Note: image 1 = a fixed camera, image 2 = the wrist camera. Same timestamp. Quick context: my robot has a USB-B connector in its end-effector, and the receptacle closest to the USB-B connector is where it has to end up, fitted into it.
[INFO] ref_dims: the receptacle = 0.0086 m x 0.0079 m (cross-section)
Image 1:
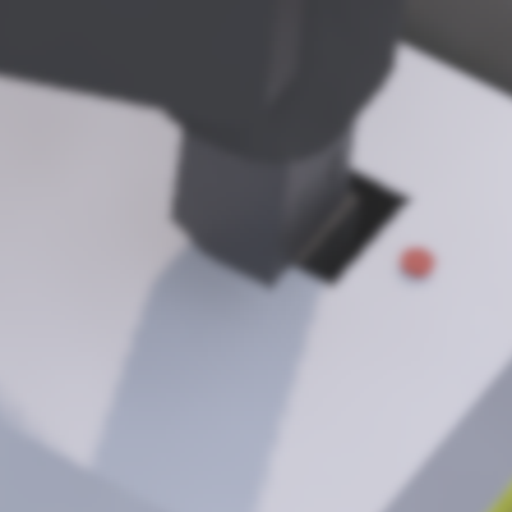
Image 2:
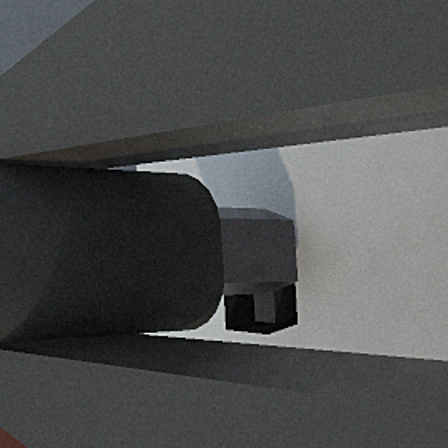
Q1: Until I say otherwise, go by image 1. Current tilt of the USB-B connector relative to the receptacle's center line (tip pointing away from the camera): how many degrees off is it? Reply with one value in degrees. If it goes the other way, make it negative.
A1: 2
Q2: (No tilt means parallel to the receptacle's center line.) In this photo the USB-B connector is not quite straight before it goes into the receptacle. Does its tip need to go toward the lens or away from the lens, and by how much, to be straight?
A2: Toward the lens, 2°
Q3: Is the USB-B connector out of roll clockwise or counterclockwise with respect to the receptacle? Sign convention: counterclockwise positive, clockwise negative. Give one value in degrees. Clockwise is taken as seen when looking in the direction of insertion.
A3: 2
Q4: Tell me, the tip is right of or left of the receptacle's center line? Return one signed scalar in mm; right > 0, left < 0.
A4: -3.4
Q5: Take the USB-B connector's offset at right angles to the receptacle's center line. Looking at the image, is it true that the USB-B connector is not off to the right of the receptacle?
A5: Yes
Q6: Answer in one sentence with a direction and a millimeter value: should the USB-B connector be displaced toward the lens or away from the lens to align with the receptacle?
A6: It should be displaced 2.6 mm away from the lens.
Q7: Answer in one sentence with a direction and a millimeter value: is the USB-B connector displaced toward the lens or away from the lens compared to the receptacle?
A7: It is displaced 2.6 mm toward the lens.
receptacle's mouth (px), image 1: [314, 212]
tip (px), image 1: [251, 219]
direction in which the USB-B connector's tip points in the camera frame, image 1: [-0.11, 0.72, 0.68]
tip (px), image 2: [262, 250]
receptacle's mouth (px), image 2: [258, 289]
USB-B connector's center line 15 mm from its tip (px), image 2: [149, 251]
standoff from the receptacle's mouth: 1.6 mm
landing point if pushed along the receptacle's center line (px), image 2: [272, 250]
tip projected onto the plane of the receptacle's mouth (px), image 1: [249, 238]
